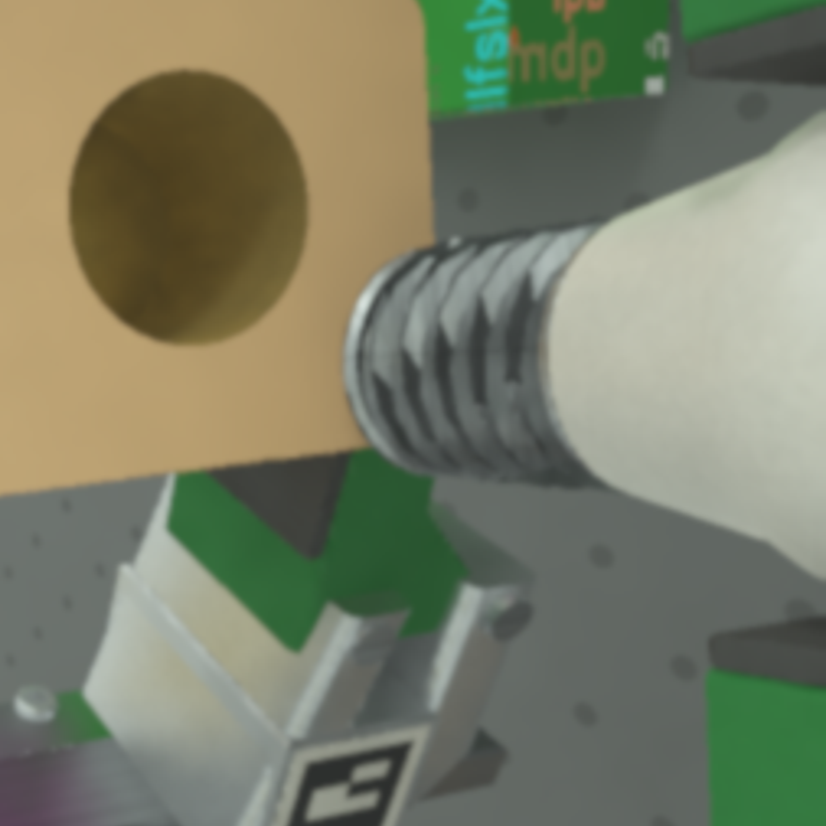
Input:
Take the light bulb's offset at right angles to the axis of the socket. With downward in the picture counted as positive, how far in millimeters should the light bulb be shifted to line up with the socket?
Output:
-12 mm
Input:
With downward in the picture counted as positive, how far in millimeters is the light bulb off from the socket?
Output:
+12 mm
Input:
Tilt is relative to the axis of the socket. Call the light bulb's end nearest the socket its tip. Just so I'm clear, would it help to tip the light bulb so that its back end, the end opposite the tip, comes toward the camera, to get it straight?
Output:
Yes
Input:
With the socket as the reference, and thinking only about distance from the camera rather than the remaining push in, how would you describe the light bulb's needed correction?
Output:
Closer to the camera
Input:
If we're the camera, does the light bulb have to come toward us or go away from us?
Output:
toward us
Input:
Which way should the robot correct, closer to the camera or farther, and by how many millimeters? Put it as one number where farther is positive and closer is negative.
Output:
-18 mm
